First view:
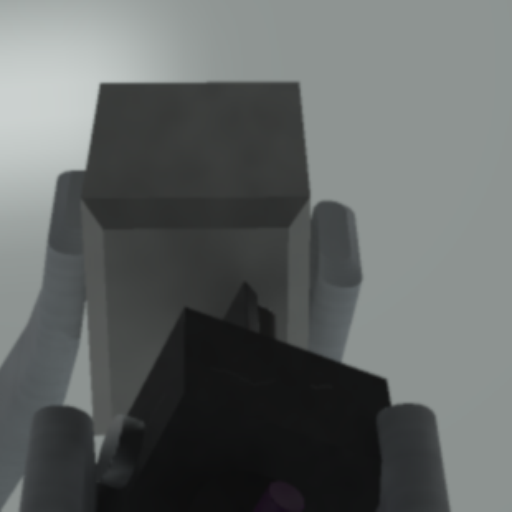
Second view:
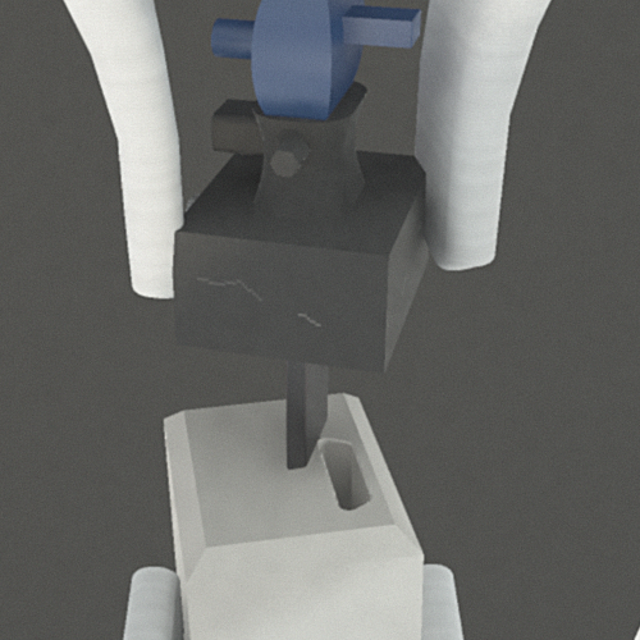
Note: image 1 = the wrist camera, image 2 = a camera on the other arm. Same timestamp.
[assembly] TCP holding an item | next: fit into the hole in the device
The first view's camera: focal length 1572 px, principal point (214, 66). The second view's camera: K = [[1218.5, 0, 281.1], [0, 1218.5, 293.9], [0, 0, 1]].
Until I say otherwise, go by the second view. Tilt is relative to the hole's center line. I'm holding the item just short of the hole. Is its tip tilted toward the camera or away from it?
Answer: Away from the camera.

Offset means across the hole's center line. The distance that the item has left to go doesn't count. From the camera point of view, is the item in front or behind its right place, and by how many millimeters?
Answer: Behind, 4.4 mm

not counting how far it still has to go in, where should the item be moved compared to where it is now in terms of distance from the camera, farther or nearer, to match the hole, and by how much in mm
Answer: nearer, 4.4 mm

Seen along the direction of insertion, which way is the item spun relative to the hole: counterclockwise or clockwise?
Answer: It's spun clockwise.

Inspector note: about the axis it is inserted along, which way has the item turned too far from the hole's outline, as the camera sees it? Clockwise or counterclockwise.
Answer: clockwise

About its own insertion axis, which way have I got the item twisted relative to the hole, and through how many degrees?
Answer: Clockwise, through 24.7 degrees.

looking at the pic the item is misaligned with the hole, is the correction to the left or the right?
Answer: to the right

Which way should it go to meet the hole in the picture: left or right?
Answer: Right

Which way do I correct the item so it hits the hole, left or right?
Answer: right
